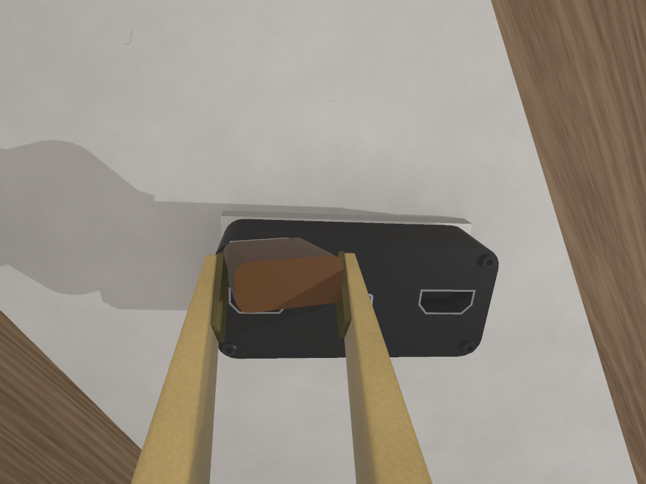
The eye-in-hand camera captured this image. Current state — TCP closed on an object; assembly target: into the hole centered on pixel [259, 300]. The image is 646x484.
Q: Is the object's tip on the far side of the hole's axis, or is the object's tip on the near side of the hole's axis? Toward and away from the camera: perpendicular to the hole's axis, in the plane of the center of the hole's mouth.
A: Near side
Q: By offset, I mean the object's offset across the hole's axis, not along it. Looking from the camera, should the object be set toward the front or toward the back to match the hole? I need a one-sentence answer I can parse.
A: It should be set toward the back.
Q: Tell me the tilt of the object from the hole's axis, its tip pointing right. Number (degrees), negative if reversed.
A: -11
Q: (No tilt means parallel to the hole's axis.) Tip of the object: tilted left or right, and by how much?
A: Left by 11°
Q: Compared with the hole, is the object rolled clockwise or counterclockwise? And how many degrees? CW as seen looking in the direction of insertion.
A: Counterclockwise, 2 degrees
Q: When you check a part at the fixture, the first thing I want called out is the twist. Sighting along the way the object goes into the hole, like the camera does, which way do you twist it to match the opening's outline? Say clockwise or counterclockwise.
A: clockwise
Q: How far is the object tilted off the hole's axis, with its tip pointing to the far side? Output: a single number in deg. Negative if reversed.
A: 13
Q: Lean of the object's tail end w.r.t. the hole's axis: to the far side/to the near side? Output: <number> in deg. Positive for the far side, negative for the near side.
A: -13
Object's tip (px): (260, 251)
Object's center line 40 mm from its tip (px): (284, 276)
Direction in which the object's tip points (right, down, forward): [-0.32, -0.14, 0.94]
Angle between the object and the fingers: 50 degrees
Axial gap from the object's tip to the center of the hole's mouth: 3 mm
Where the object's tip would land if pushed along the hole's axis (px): (260, 248)
